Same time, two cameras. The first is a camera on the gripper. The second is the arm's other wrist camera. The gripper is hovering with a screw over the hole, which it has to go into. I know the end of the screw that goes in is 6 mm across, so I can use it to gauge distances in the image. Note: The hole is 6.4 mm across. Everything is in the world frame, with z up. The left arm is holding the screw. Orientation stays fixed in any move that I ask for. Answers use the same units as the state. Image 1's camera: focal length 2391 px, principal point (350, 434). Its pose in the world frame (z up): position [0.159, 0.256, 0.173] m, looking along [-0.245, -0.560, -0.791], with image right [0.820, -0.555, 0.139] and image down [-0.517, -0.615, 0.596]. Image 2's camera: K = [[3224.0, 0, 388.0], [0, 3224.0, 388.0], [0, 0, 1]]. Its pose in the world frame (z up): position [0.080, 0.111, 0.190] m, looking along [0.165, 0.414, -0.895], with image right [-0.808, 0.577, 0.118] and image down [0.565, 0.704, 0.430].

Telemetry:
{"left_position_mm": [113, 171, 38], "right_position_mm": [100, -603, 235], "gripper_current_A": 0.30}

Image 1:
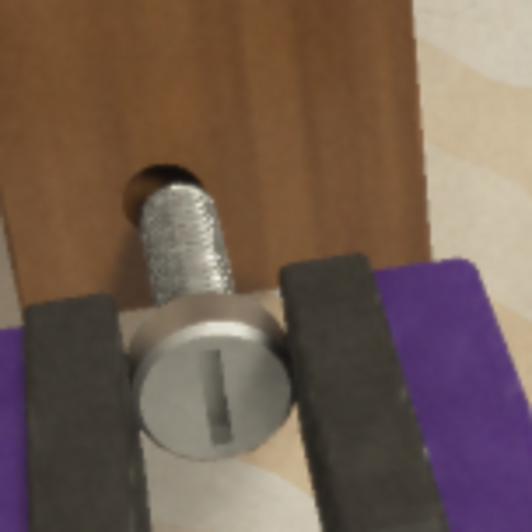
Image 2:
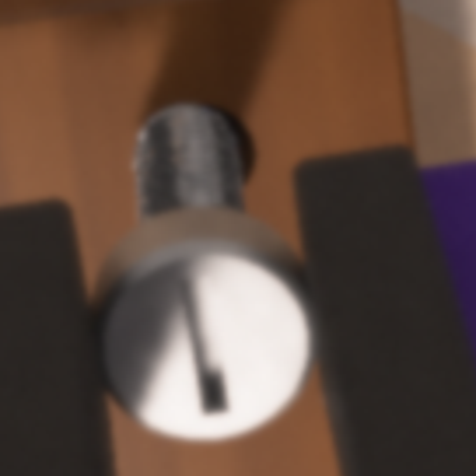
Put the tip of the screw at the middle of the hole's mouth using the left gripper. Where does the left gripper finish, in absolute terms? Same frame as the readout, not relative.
[113, 172, 37]
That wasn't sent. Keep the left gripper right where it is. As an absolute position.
[113, 171, 38]
